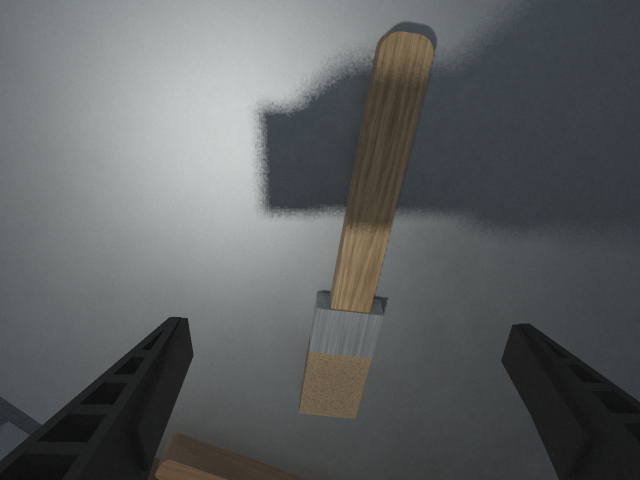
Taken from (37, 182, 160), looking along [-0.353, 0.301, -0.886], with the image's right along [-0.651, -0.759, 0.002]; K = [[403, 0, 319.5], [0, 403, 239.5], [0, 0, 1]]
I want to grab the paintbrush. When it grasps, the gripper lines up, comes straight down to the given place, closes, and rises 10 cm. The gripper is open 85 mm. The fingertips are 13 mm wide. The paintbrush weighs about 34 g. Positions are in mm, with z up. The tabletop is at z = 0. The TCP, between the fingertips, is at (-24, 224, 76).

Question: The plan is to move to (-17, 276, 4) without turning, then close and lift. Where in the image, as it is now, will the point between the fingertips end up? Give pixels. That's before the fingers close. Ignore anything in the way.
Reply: (241, 281)

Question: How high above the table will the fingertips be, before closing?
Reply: 4 mm

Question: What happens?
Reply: A finger hits the paintbrush on the way in.
